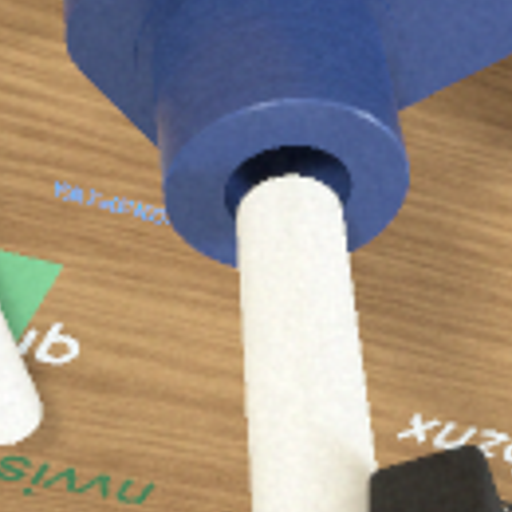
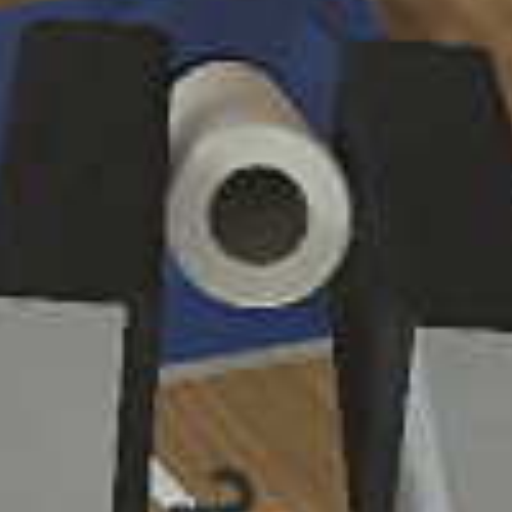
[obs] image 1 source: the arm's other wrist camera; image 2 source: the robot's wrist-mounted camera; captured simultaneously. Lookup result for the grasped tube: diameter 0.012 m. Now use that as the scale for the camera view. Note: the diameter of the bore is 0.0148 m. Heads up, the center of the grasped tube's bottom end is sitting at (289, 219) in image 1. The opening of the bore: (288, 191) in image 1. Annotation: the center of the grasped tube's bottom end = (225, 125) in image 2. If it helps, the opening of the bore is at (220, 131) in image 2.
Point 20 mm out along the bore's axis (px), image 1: (308, 325)
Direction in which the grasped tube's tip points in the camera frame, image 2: [0.06, -0.10, 0.99]
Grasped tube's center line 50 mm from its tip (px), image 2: (245, 178)
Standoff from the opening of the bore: 4 mm
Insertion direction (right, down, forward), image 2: [0.05, 0.08, 1.00]
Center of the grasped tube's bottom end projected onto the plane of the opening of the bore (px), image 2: (223, 130)
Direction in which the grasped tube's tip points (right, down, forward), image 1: [-0.09, -0.54, 0.84]
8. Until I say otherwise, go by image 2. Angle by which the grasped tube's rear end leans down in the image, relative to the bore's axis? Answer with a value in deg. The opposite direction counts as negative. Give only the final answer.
11
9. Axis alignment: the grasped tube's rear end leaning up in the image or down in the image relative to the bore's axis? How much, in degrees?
Down, 11°
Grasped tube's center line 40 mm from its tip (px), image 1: (313, 471)
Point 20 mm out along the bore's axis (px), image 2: (229, 107)
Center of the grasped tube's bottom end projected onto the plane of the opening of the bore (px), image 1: (285, 192)
